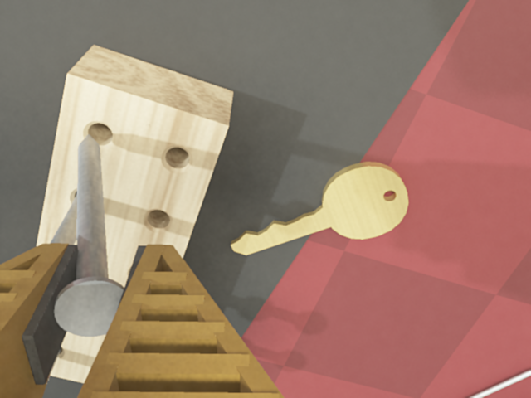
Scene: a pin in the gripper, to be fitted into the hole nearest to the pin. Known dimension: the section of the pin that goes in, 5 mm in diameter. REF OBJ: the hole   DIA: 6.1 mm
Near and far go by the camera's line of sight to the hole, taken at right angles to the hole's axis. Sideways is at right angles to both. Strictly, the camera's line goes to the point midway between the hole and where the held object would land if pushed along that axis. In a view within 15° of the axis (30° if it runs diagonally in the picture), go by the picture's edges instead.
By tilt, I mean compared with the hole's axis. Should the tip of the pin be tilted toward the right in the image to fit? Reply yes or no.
yes
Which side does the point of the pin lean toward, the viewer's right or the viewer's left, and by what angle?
The viewer's left, 13°
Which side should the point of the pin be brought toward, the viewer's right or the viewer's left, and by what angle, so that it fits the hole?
The viewer's right, 13°
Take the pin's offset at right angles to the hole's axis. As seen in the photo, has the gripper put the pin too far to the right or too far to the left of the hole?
It has put it too far to the left.
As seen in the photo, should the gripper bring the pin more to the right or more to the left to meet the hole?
It should bring it more to the right.
